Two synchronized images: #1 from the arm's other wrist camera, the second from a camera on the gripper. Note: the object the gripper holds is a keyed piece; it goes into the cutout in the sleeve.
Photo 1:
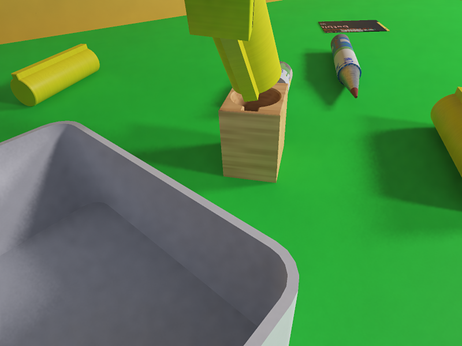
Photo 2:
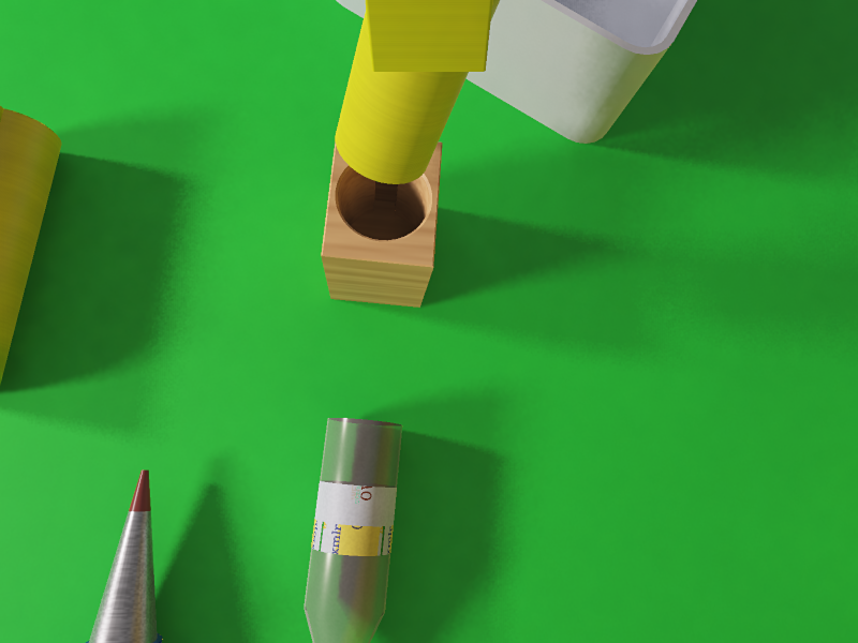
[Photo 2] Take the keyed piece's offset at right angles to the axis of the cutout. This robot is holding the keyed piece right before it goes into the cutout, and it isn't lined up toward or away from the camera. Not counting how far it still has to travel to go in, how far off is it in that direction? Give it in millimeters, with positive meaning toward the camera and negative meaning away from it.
-6.8 mm
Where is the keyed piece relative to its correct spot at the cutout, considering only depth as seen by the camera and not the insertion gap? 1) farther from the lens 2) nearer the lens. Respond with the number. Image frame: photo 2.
1
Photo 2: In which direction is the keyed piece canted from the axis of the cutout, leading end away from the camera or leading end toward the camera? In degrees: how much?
toward, 18°
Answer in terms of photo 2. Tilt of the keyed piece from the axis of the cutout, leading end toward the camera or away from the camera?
toward
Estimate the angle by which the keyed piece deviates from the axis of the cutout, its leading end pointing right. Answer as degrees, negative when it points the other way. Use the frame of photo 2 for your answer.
-12
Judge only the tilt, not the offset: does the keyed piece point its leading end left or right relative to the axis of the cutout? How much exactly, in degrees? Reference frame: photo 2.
left, 12°
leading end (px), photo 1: (256, 78)
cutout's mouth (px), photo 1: (255, 95)
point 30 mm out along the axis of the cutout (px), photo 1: (256, 34)
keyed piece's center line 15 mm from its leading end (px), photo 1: (247, 50)
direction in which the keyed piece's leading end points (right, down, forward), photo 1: [0.31, 0.55, 0.77]
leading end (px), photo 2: (382, 149)
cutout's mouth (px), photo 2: (384, 196)
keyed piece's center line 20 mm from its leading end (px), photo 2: (404, 83)
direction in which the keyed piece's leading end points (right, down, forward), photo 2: [-0.32, 0.51, 0.80]
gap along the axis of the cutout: 12.1 mm
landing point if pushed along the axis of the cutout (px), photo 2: (381, 173)
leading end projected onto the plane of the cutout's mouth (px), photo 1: (256, 101)
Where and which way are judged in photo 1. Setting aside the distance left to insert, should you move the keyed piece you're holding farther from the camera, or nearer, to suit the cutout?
Farther
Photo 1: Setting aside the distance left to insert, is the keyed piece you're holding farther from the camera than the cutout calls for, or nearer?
Nearer
